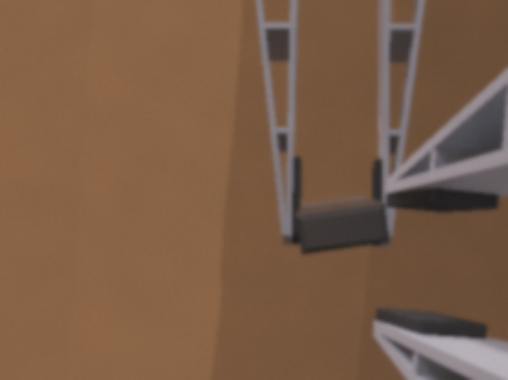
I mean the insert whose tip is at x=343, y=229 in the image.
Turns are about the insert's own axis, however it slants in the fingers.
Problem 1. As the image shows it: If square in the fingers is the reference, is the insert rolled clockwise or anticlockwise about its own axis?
Anticlockwise

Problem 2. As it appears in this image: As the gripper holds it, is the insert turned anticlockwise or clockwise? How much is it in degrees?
Anticlockwise, 9.0°

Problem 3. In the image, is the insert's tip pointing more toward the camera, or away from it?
Toward
